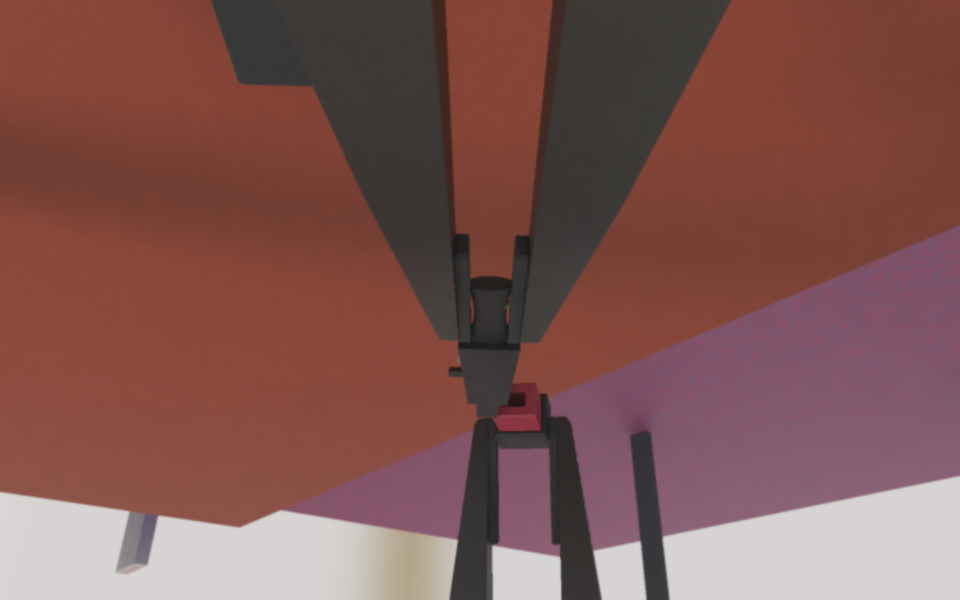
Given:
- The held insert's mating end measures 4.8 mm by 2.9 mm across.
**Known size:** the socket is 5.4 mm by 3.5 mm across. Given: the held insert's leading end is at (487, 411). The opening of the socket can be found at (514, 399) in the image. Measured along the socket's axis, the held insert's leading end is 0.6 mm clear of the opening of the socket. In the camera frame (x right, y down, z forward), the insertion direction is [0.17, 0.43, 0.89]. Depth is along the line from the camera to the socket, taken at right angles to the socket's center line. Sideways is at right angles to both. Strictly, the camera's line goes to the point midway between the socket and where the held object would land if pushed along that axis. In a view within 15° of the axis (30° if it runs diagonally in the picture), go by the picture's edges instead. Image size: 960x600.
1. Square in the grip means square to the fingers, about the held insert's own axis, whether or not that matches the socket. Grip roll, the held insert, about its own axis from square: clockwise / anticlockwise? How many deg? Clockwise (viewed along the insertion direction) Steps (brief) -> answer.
Across its tip, its midline runs from (476, 411) to (497, 412)
Square in the fingers, that would run from (476, 411) to (497, 412)
So it's rolled about 0°
Final answer: 0°
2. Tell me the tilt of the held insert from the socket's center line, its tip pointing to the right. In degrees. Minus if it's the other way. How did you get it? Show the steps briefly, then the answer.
Tip at (487, 411)
50 mm back along its center line: (489, 317)
If it were straight, that would be at (439, 324)
The difference has a component of 48.4 px to the right
At about 5.89 px/mm, that's 48.4 / 5.89 = 8.2 mm
Its tail end leans asin(8.2 / 50) = 9° that way, so its tip points to the left
Final answer: -9
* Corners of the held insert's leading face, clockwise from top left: (477, 405), (497, 406), (497, 418), (476, 417)
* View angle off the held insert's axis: 18°
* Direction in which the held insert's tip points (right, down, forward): [0.00, 0.45, 0.89]
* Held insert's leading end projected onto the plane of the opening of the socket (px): (487, 412)
